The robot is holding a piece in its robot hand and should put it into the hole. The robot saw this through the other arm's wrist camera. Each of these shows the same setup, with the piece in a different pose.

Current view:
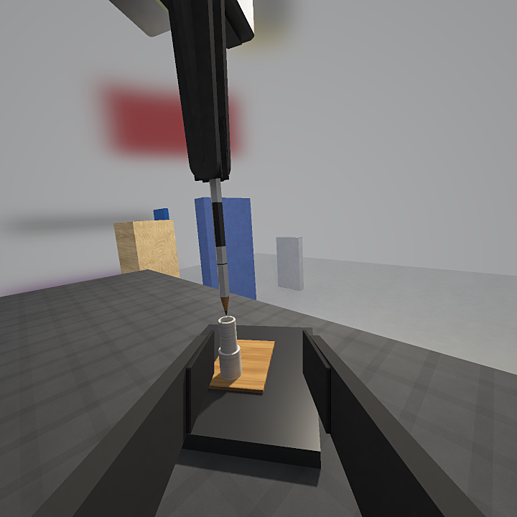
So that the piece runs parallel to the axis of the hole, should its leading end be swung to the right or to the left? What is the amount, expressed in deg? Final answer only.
0°
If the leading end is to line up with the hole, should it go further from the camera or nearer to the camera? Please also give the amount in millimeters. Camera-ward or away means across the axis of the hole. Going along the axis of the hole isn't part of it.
0.0 mm

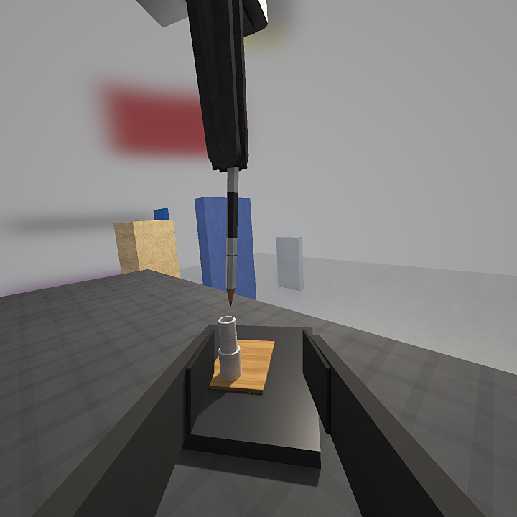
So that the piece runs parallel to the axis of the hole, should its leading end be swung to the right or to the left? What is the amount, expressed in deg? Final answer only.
right, 5°
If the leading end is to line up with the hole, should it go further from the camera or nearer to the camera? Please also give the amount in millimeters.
nearer, 1.5 mm

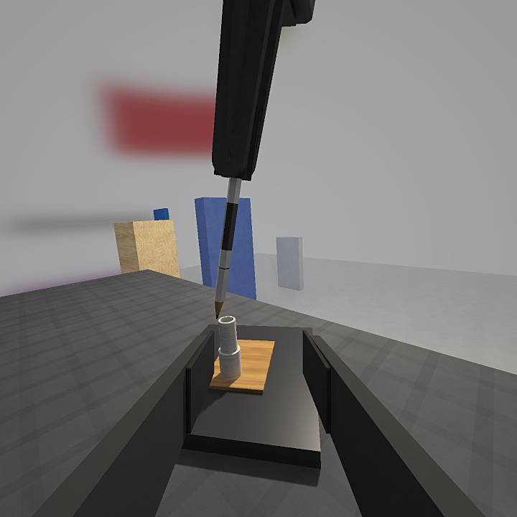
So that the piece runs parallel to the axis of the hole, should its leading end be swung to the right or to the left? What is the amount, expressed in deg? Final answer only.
right, 12°
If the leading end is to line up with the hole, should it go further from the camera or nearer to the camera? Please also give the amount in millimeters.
further, 6.5 mm

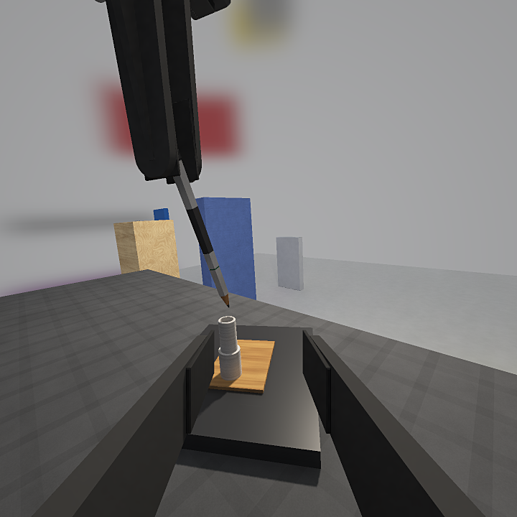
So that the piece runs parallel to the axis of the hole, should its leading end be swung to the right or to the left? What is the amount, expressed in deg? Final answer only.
left, 12°
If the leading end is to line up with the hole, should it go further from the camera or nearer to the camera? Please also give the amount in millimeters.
nearer, 4.1 mm

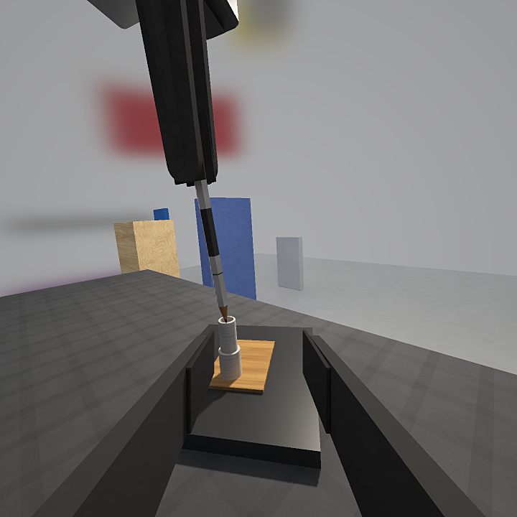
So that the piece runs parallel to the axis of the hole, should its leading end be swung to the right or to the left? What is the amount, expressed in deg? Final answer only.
left, 5°
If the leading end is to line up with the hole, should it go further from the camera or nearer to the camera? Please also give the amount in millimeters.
further, 6.7 mm

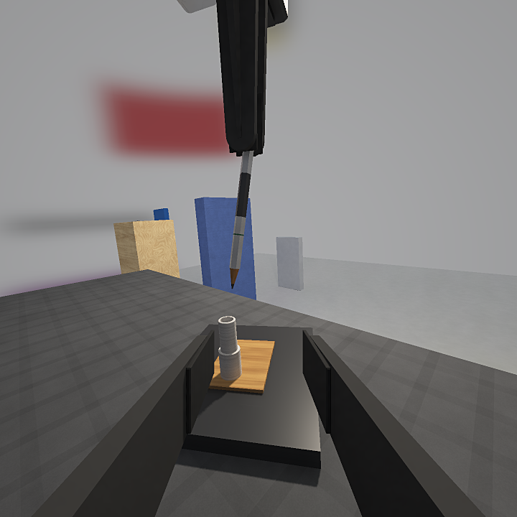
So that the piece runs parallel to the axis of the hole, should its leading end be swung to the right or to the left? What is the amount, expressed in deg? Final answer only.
right, 11°
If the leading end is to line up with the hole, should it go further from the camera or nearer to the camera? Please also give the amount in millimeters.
further, 3.4 mm

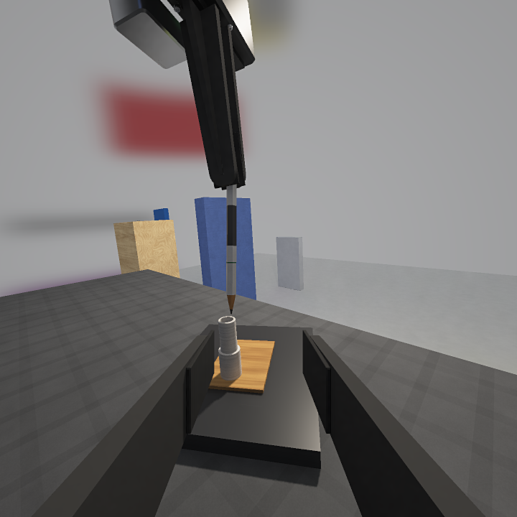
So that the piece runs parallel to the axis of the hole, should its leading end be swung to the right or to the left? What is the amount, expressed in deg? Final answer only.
right, 5°
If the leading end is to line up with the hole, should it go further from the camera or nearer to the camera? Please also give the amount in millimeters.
nearer, 2.9 mm

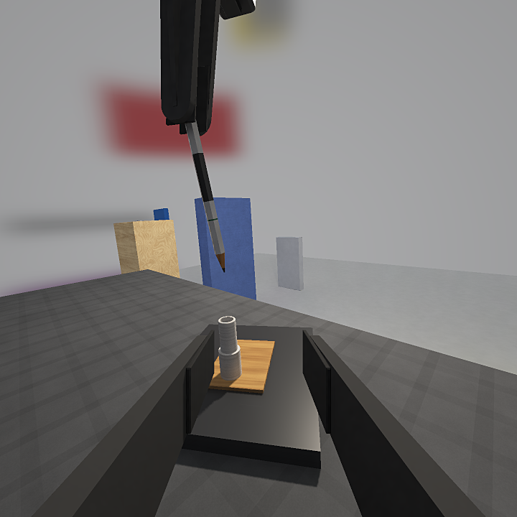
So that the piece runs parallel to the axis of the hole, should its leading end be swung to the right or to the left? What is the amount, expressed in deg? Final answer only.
left, 8°
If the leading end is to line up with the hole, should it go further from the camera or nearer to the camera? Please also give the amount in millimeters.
nearer, 3.5 mm
